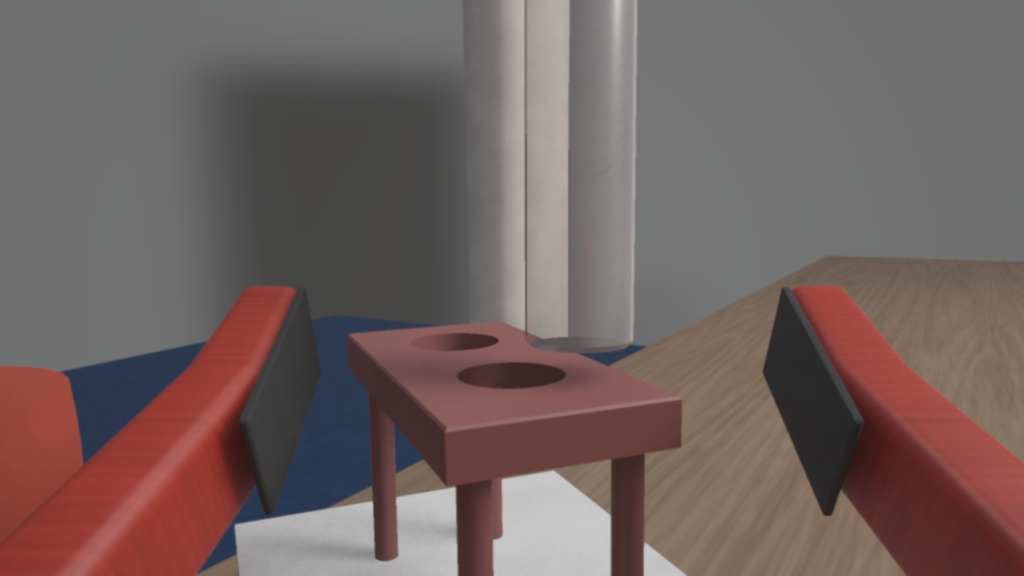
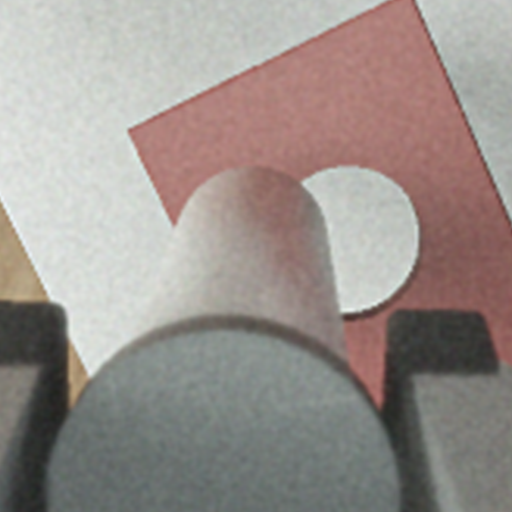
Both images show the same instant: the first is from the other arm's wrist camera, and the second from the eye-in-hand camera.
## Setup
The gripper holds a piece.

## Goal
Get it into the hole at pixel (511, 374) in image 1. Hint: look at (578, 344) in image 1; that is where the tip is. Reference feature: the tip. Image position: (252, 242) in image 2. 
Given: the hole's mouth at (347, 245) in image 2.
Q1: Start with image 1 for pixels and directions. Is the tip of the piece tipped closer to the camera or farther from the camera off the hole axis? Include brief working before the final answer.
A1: Tip at (578, 344)
30 mm back along its center line: (579, 151)
If it were straight, that would be at (578, 151)
The difference has a component of 0.5 px farther from the camera
At about 0.46 px/mm, that's 0.5 / 0.46 = 1.1 mm
Its tail end leans asin(1.1 / 30) = 2° that way, so its tip points closer to the camera
So: closer

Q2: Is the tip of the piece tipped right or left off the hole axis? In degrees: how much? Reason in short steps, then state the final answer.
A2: Tip at (578, 344)
30 mm back along its center line: (579, 151)
If it were straight, that would be at (578, 151)
The difference has a component of 1.7 px right
At about 6.54 px/mm, that's 1.7 / 6.54 = 0.3 mm
Its tail end leans asin(0.3 / 30) = 1° that way, so its tip points left
So: 1° left

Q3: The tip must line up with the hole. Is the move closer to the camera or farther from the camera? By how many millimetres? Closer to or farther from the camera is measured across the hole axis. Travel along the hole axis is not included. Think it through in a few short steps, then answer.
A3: Tip at (578, 344), hole at (511, 374)
Gap along the axis ≈ 5.1 mm
Pushed straight in, it lands at (578, 375)
Its miss has a component of 1.6 px closer to the camera
Scale that way ≈ 1.54 px/mm
Offset = 1.6 / 1.54 = 1.0 mm
So: 1.0 mm farther

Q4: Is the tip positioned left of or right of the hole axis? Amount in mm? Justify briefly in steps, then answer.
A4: Tip at (578, 344), hole at (511, 374)
Gap along the axis ≈ 5.1 mm
Pushed straight in, it lands at (578, 375)
Its miss has a component of 67.3 px right
Scale that way ≈ 6.27 px/mm
Offset = 67.3 / 6.27 = 10.7 mm
So: 10.7 mm right
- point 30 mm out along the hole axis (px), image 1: (508, 186)
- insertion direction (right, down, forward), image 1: [0.01, 0.99, 0.13]
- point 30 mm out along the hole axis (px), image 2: (359, 277)
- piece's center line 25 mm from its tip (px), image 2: (248, 278)
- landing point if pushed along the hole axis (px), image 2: (252, 237)
